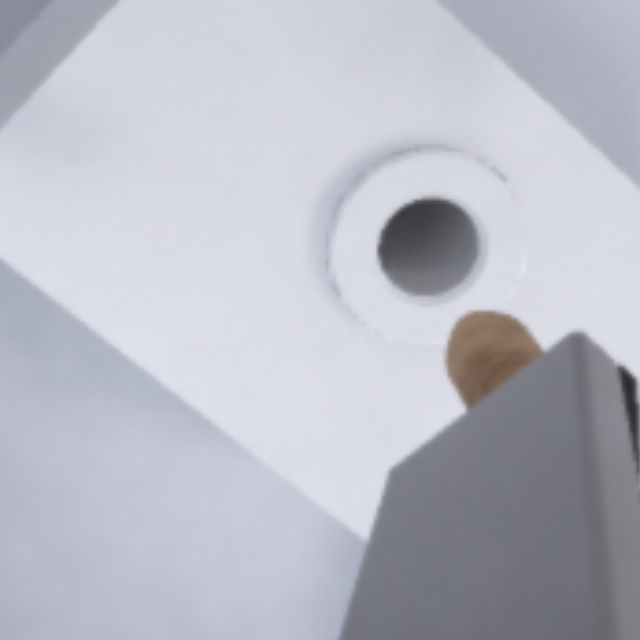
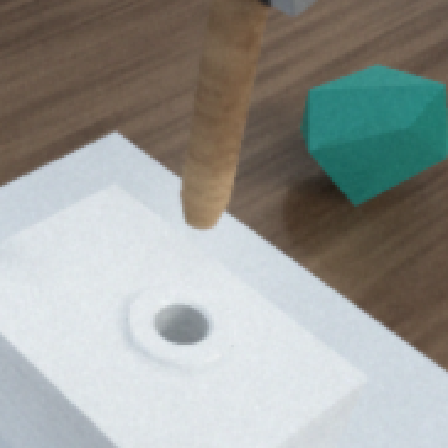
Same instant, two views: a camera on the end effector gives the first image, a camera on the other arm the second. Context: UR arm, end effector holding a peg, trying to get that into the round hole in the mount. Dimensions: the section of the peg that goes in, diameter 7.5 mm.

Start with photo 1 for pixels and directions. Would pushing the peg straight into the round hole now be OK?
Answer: Yes. It's lined up and straight, so guide it straight in.
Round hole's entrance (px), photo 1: (430, 249)
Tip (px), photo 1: (479, 339)
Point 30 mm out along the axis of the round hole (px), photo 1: (504, 358)
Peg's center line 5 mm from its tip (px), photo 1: (491, 358)
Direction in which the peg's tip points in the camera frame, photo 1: [-0.25, -0.24, 0.94]
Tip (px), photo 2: (200, 219)
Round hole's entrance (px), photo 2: (181, 321)
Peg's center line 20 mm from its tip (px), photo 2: (220, 106)
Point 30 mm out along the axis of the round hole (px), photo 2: (211, 184)
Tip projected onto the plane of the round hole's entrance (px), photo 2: (178, 323)
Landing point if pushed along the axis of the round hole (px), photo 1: (424, 255)
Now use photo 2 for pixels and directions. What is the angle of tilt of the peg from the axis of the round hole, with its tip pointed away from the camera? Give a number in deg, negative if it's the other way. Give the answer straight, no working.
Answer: -1
